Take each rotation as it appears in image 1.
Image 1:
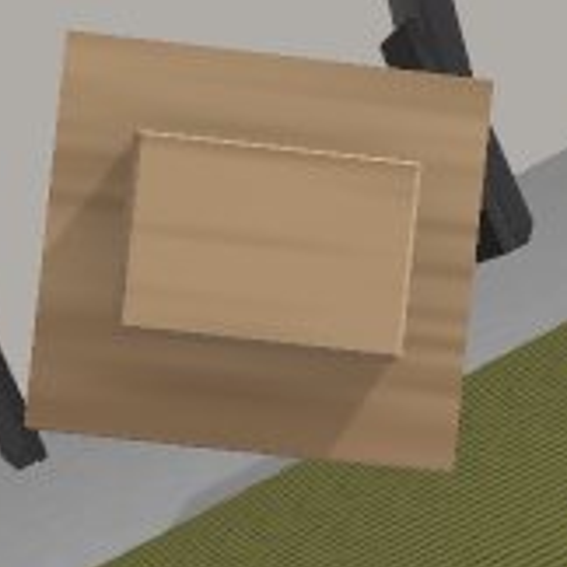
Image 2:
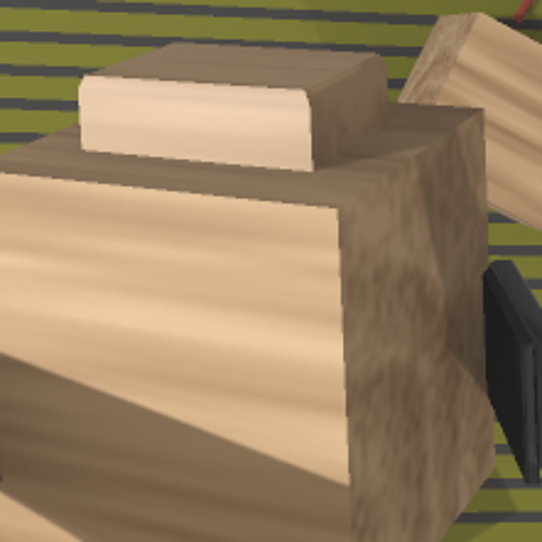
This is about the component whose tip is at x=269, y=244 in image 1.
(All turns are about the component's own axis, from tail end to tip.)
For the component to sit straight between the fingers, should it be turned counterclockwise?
yes

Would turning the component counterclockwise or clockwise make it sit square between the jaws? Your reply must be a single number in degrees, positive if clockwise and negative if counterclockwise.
-30
